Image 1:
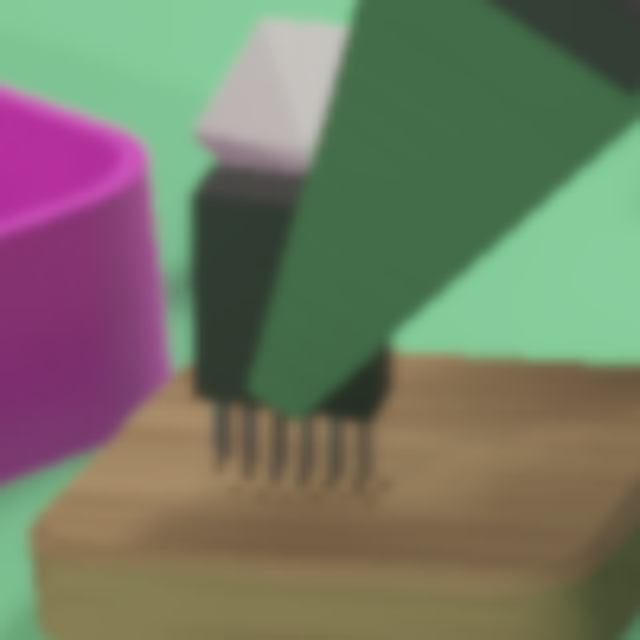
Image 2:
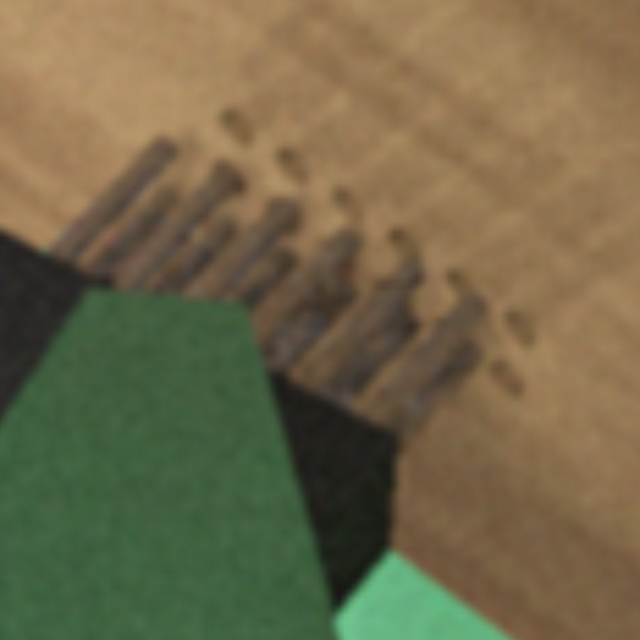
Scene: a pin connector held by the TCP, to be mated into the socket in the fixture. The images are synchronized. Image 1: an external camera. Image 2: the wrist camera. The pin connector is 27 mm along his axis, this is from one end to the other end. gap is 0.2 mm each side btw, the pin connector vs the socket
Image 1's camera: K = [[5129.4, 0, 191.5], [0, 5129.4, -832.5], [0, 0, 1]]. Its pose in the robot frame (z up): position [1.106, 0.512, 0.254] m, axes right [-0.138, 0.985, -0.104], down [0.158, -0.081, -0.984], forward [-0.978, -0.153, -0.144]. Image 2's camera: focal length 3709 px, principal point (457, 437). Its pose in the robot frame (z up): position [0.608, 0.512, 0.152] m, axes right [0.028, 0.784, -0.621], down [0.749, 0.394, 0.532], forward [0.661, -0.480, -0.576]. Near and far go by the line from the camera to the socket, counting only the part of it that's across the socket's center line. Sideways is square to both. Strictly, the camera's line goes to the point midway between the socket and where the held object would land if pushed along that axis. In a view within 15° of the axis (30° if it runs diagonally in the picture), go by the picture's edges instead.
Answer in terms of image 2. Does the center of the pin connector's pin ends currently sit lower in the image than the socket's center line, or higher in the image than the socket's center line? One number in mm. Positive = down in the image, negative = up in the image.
-1.2

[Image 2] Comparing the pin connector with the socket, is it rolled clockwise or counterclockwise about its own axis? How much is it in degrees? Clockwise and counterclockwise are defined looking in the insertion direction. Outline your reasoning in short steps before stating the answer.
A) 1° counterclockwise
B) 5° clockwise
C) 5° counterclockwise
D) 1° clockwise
Across its tip, its midline runs from (167, 170) to (474, 326)
Matched to the socket, that would run from (168, 161) to (473, 336)
So it's rolled about 5° counterclockwise
So: C

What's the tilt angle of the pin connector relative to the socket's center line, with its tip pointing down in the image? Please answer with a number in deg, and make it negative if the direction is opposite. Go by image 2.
-8

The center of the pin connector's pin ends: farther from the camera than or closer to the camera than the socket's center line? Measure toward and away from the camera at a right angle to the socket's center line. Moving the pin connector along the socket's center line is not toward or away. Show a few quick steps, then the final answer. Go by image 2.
Image 2: tip at (318, 247), socket at (369, 253)
Image 1: tip at (293, 475), socket at (309, 487)
Let g be the gap along the axis, d the offset away from image 2's camera, and s the offset downward in image 2
s ≈ -1.2 mm
In image 2 it looks 1.2 mm out along the axis: 0.81 g + 0.59 d = 1.2
In image 1 it looks 1.2 mm out along the axis: 0.92 g - 0.25 d - 0.29 s = 1.2
Solving: g = 1.1 mm, d = 0.6 mm
So: farther
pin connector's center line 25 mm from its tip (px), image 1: (290, 211)
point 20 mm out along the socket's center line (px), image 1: (286, 267)
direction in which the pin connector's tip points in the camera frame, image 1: [0.01, 0.97, 0.25]
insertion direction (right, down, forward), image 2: [0.62, -0.53, 0.58]
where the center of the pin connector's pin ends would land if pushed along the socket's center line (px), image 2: (338, 232)
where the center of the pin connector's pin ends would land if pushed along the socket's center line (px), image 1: (294, 486)
